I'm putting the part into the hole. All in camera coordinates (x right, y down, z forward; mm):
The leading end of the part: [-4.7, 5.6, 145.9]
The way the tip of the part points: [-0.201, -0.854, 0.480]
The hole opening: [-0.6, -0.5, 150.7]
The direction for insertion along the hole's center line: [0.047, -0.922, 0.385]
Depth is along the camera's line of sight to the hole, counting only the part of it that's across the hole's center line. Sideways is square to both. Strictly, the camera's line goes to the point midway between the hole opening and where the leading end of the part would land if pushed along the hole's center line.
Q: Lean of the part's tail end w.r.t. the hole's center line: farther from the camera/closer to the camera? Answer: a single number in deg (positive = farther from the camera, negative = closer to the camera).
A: -7
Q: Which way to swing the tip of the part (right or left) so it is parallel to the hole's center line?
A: right
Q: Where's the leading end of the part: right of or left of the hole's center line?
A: left
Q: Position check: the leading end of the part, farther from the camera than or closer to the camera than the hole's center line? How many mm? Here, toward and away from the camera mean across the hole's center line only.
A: closer, 2.0 mm
